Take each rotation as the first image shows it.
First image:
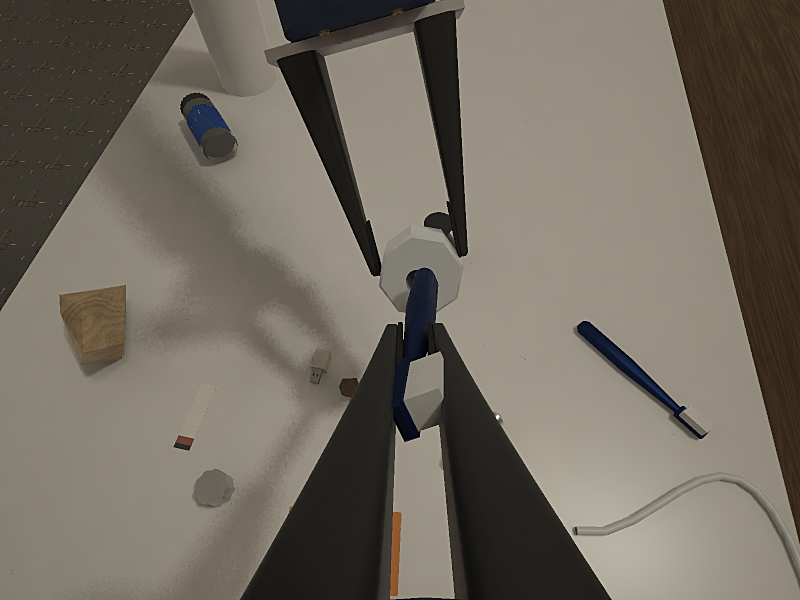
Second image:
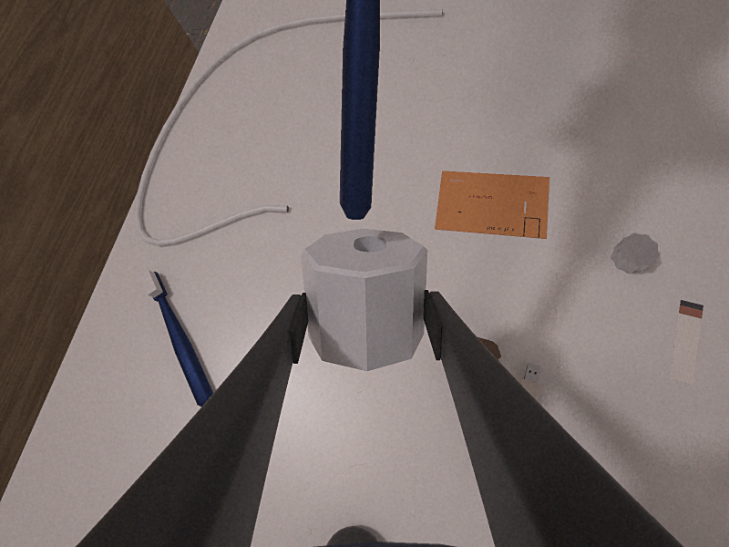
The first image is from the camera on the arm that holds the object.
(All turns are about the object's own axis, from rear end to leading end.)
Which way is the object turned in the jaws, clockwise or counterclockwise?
Counterclockwise
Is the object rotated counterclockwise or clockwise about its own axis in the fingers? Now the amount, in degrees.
Counterclockwise, 22°
